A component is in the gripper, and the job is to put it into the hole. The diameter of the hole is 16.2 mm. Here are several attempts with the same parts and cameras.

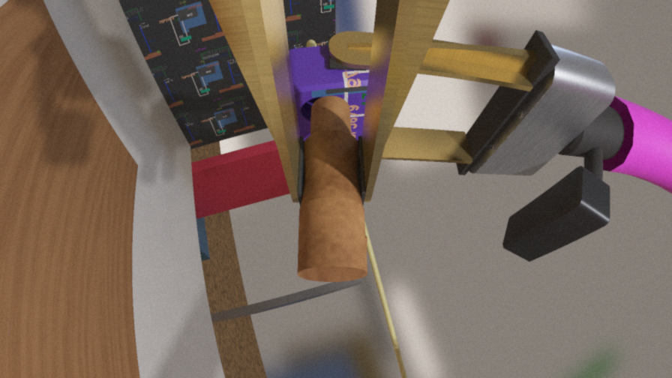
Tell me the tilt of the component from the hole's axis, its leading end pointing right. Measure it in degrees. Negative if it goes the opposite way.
7
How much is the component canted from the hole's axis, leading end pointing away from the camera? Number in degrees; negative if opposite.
3
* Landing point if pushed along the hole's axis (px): [329, 101]

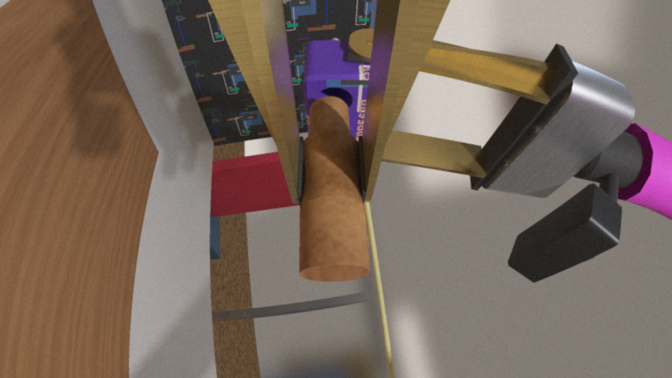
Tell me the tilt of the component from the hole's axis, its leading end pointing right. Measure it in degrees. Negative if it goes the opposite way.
-1
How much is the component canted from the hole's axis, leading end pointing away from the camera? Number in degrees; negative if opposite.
1
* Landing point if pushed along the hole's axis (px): [328, 95]

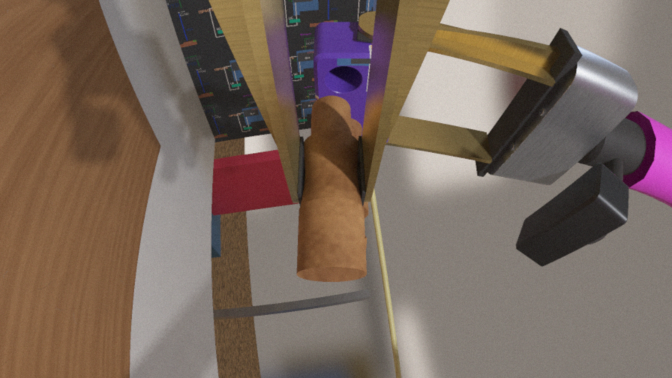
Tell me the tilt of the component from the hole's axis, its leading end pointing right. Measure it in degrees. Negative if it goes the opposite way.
0
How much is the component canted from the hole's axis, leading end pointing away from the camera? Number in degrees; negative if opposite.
0
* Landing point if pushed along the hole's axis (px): [330, 81]
